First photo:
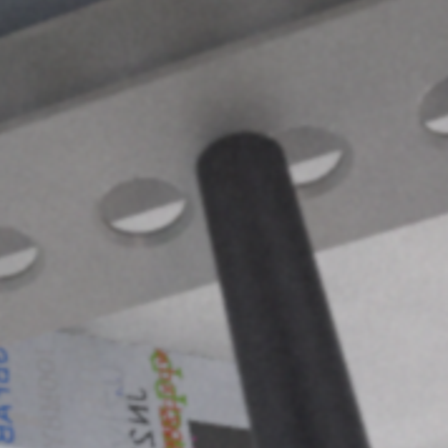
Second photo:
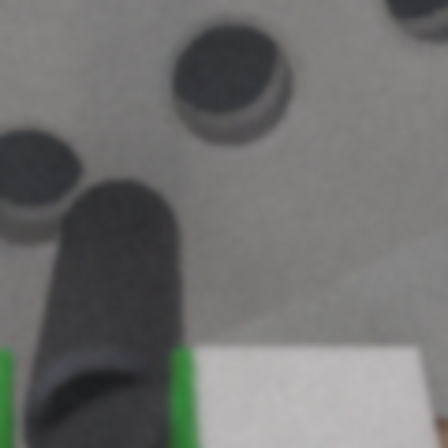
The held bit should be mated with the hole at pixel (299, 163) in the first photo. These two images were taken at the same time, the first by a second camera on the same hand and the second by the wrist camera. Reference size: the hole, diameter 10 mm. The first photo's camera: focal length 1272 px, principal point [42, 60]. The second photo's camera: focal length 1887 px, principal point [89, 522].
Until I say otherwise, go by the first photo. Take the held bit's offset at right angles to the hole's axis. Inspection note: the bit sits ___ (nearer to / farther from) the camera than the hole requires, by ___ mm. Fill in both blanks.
Nearer to, 5.4 mm

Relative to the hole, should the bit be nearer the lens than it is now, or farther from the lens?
Farther

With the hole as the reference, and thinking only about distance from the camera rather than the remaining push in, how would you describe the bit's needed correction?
Further from the camera

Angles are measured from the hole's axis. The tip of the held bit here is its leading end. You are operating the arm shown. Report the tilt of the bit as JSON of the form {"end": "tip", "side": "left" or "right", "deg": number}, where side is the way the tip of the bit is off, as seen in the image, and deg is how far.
{"end": "tip", "side": "left", "deg": 2}

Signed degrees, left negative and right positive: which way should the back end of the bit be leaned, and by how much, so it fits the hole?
-2°

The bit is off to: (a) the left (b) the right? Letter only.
a

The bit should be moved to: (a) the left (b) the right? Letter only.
b
